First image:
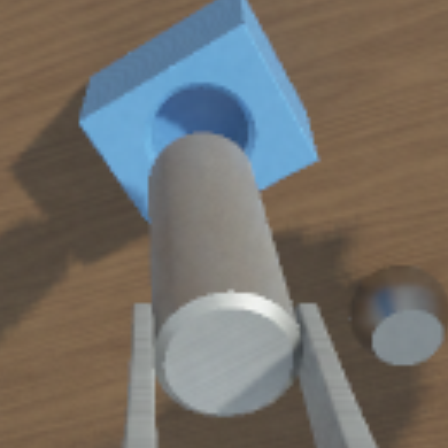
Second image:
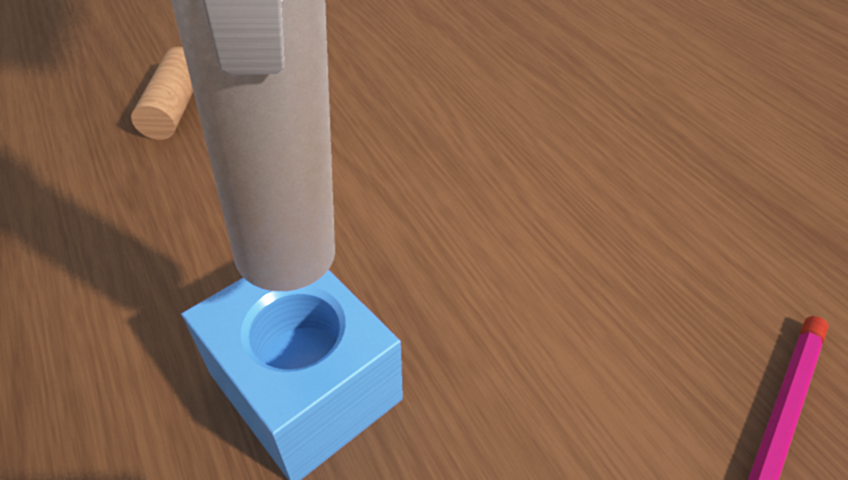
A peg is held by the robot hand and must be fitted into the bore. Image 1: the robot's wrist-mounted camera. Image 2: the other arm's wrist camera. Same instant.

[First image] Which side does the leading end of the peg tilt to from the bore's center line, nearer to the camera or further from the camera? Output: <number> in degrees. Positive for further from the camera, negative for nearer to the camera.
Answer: +3.7

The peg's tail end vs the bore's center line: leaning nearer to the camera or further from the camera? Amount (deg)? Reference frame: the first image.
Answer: nearer, 3.7 degrees

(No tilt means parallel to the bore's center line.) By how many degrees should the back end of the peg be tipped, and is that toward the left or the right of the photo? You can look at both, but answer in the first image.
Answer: 3.2°, toward the left.

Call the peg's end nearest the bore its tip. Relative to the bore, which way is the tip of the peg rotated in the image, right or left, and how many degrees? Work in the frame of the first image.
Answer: Left, 3.2 degrees

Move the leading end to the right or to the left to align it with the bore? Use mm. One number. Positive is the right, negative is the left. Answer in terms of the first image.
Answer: -0.1

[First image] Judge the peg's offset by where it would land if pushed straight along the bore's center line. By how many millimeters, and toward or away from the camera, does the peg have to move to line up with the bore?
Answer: 2.7 mm away from the camera.

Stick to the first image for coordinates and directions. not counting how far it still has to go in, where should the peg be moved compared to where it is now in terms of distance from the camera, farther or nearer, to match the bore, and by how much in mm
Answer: farther, 2.7 mm
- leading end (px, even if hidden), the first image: [200, 180]
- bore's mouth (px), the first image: [199, 137]
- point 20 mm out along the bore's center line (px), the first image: [199, 167]
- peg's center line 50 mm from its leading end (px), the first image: [214, 273]
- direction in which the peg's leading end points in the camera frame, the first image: [0.00, -0.54, 0.84]
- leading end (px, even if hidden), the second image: [285, 255]
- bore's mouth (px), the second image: [293, 326]
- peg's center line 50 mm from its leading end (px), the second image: [265, 109]
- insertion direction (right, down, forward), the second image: [-0.02, 0.68, 0.74]
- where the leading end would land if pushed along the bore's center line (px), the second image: [302, 325]
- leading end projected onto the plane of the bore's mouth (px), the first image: [199, 128]

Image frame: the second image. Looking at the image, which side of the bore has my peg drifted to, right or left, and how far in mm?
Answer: Right, 2.6 mm

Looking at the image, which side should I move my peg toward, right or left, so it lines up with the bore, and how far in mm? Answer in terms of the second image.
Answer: Left, 2.6 mm
